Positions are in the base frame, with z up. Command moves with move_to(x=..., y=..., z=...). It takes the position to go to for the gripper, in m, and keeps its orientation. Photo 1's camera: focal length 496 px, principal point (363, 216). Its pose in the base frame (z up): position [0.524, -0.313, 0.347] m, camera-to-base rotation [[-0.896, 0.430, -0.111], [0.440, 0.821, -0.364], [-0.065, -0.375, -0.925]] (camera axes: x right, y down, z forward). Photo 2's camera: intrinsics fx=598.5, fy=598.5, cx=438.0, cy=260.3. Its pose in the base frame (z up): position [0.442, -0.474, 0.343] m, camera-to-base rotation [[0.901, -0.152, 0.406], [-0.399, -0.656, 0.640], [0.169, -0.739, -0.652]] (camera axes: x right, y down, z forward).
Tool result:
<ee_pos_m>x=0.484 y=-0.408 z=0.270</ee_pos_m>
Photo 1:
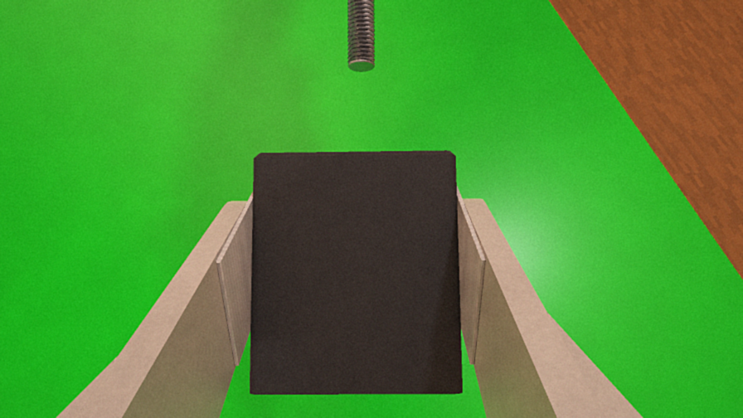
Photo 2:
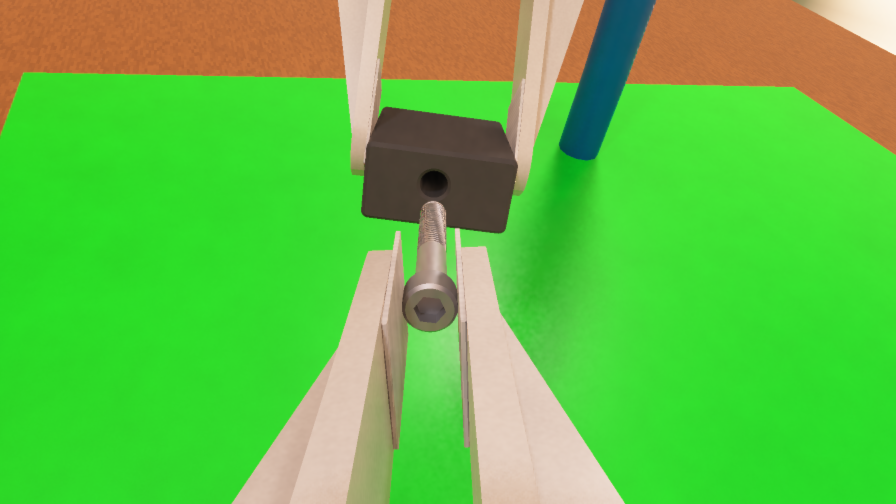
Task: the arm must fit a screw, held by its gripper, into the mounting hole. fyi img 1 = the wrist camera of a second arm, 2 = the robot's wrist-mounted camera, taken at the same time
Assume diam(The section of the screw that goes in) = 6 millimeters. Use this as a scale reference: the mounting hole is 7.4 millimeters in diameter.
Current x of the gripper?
0.484
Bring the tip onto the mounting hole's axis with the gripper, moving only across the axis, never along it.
move_to(x=0.484, y=-0.408, z=0.270)
